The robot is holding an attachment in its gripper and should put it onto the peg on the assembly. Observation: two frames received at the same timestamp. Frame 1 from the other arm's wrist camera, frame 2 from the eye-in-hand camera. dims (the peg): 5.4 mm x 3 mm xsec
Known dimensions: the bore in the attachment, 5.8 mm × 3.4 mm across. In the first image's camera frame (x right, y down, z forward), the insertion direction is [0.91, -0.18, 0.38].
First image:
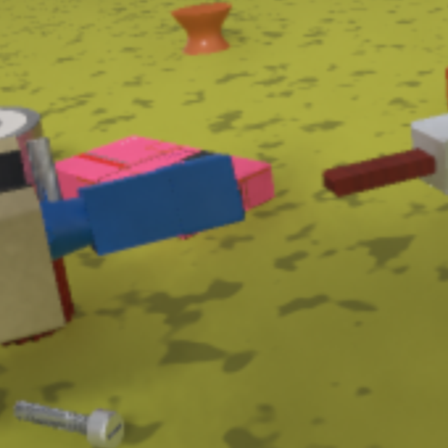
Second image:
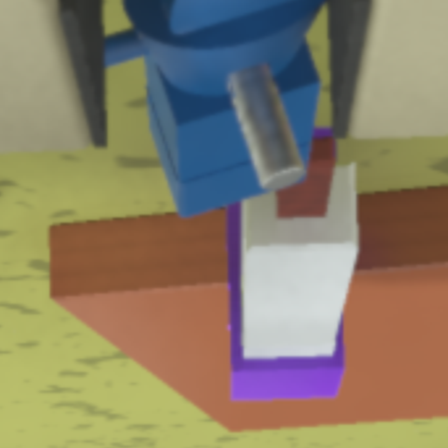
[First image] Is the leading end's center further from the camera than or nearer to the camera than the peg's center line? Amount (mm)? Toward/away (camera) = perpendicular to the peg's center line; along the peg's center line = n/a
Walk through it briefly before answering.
The first image: leading end at (229, 186), peg at (328, 184)
The second image: leading end at (227, 152), peg at (307, 150)
Let g be the gap along the axis, d the offset away from the first image's camera, and s the offset downward in the first image
s ≈ -3.0 mm
In the first image it looks 13.5 mm out along the axis: 0.94 g + 0.34 d = 13.5
In the second image it looks -6.9 mm across the axis (right is positive): 0.87 d - 0.49 s = -6.9
Solving: g = 17.8 mm, d = -9.6 mm
Answer: Nearer, 9.6 mm

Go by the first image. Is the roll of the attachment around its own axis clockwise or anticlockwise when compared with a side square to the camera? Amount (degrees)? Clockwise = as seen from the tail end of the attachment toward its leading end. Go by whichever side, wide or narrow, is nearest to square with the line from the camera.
Clockwise, 4°

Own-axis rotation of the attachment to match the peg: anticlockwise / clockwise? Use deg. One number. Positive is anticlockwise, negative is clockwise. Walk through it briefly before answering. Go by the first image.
Across its leading end, its midline runs from (221, 153) to (236, 218)
Matched to the peg, that would run from (223, 154) to (234, 216)
So it's rolled about 16° anticlockwise
Answer: -16

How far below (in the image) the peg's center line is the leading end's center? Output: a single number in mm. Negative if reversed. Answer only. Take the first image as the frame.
-3.0

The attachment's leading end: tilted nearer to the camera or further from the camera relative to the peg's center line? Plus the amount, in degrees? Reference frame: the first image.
Nearer, 2°

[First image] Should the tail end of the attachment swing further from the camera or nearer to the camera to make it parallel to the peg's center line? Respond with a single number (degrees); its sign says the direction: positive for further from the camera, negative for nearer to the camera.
-2
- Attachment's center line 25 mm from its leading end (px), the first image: (54, 228)
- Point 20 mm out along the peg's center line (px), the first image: (204, 212)
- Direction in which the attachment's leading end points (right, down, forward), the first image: [0.91, -0.21, 0.35]
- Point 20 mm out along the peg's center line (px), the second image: (317, 71)
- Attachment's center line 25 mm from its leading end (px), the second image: (231, 22)
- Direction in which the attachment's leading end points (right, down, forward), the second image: [-0.01, 0.11, 0.99]
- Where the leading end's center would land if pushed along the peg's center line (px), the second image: (229, 214)
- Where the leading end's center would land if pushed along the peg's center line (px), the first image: (345, 159)

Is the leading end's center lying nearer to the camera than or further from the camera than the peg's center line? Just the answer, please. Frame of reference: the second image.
Nearer

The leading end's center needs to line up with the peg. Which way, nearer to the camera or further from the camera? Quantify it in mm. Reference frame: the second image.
Further, 6.8 mm
